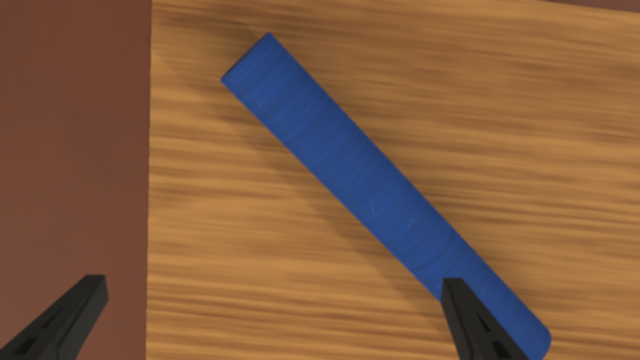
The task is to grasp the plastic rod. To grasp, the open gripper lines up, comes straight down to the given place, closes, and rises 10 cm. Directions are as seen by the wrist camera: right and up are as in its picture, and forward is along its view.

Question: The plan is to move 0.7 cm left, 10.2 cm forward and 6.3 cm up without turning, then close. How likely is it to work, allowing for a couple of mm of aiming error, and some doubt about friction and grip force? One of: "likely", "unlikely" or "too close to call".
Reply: unlikely

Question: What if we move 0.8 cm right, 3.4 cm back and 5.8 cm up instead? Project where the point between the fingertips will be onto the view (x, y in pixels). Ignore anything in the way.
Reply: (300, 28)

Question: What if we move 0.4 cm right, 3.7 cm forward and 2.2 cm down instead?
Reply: (295, 336)

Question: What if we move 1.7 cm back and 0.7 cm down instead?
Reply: (269, 334)

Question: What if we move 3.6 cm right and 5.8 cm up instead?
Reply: (414, 60)

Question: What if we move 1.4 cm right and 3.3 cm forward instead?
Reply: (328, 270)

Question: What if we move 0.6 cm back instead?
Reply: (272, 293)
